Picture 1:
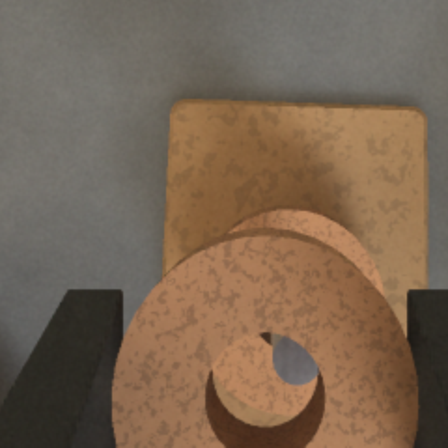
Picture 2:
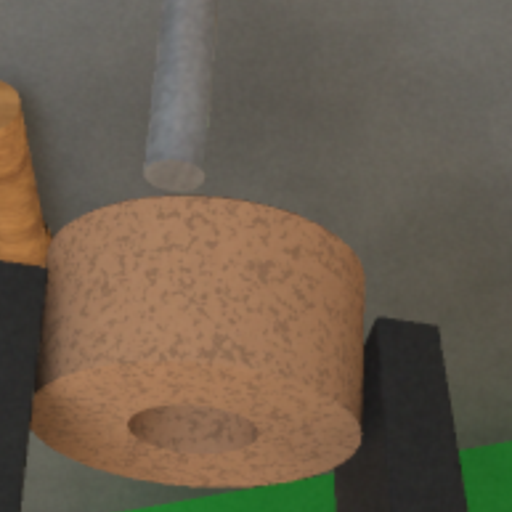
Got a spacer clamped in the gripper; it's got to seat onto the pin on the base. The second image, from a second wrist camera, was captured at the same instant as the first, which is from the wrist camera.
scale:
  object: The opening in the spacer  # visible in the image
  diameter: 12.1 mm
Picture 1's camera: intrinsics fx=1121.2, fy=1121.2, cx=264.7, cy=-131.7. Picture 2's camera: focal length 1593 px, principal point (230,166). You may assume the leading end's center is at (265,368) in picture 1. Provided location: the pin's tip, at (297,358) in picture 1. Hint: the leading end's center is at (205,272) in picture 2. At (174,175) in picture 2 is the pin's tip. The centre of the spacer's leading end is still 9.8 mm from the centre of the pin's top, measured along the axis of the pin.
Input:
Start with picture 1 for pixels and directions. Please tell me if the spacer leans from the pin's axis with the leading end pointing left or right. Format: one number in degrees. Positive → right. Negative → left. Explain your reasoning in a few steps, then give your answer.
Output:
Leading end at (265,368)
10 mm back along its center line: (265,385)
If it were straight, that would be at (265,386)
The difference has a component of 0.0 px left
At about 9.52 px/mm, that's 0.0 / 9.52 = 0.0 mm
Its tail end leans asin(0.0 / 10) = 0° that way
Answer: 0
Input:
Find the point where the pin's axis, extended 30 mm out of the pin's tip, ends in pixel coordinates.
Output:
(306,415)
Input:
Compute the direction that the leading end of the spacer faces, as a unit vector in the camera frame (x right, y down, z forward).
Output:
[0.00, 0.25, 0.97]
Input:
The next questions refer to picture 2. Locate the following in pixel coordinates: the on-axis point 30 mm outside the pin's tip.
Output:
(148,463)
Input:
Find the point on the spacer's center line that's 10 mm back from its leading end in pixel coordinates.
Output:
(198,367)
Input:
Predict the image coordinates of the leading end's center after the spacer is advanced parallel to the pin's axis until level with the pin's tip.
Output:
(212,184)
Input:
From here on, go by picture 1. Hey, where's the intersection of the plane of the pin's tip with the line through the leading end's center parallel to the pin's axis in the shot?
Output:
(265,353)
